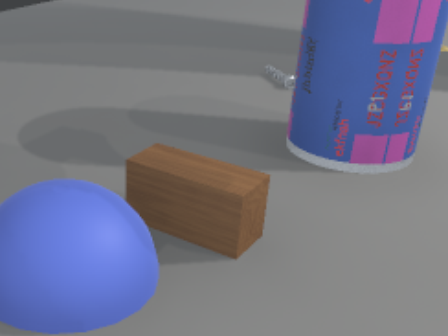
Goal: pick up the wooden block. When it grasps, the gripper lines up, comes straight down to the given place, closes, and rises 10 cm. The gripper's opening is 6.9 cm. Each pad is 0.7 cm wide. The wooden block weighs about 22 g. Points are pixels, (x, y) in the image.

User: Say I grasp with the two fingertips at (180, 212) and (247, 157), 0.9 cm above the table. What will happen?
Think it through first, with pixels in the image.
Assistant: Way in: a finger hits the wooden block at (172, 169).
Answer: A finger hits the wooden block on the way in.
